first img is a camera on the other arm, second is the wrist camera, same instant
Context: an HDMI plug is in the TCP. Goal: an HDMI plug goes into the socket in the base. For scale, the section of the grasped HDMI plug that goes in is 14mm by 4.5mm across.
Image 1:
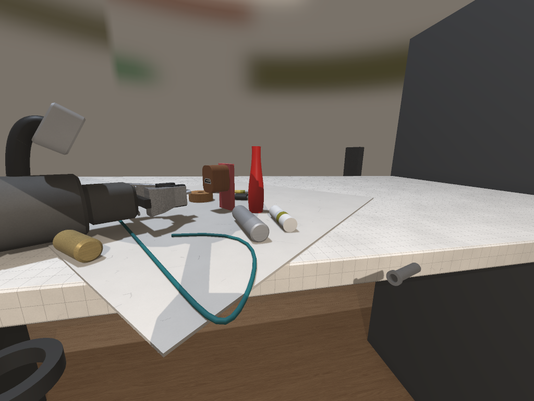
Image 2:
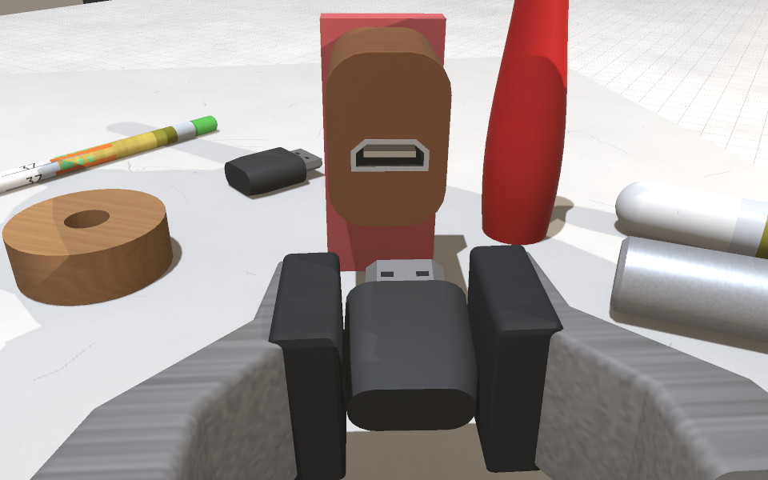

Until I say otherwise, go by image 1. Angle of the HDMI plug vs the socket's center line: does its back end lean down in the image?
yes
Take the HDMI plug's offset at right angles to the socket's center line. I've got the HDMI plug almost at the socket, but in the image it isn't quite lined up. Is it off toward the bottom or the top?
bottom
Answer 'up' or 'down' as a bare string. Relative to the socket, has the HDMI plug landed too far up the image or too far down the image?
down
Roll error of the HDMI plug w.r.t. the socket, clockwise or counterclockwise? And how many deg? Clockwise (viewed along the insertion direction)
counterclockwise, 2 degrees
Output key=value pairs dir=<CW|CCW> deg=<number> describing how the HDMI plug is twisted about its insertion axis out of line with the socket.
dir=CCW deg=2
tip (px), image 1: (189, 191)
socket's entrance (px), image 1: (207, 180)
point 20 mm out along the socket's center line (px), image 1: (194, 182)
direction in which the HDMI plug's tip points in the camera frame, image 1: [0.71, -0.30, 0.64]
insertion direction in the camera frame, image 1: [0.69, -0.15, 0.71]
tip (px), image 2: (404, 268)
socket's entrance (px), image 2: (390, 155)
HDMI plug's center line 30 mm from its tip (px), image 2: (410, 399)
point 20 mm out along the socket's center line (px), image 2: (395, 193)
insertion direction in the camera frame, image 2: [-0.04, -0.47, 0.88]
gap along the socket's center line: 28.7 mm
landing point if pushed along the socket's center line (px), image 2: (394, 202)
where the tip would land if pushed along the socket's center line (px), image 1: (208, 188)
